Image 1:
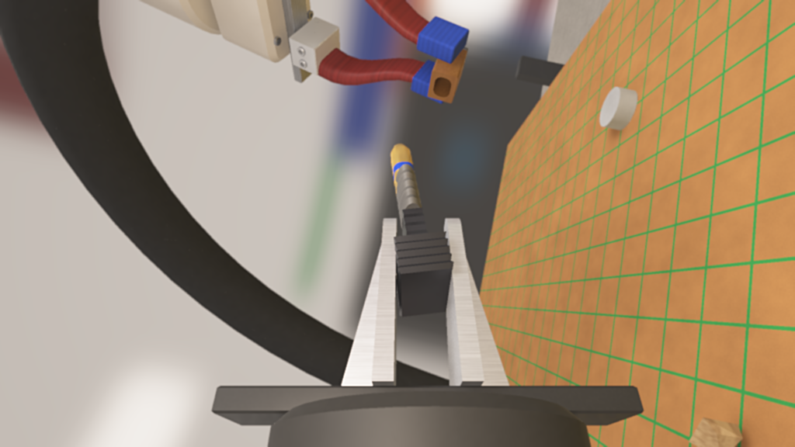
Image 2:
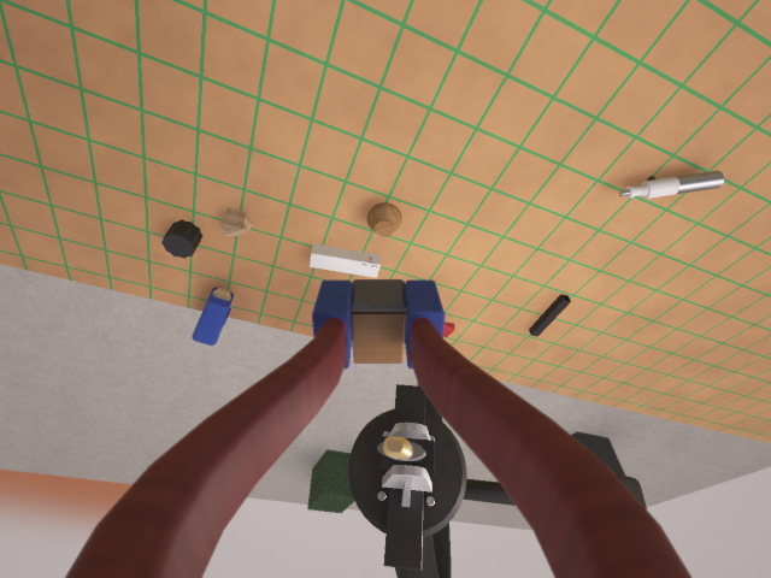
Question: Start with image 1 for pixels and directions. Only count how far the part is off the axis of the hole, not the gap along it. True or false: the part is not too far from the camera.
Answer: True

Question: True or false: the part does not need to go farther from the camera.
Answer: False

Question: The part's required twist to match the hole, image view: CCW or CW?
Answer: CW

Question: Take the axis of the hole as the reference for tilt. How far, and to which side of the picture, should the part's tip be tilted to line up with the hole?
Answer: 20.9° to the right

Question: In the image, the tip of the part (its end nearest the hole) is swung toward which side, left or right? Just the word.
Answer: left

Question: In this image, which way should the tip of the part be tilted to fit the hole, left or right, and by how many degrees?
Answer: Right, 20.9 degrees

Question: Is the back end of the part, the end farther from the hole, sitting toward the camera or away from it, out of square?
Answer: Toward the camera

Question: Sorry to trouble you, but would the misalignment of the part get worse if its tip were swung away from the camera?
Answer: Yes

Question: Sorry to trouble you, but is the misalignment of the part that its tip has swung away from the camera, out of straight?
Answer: Yes

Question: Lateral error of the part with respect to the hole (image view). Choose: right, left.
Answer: Left
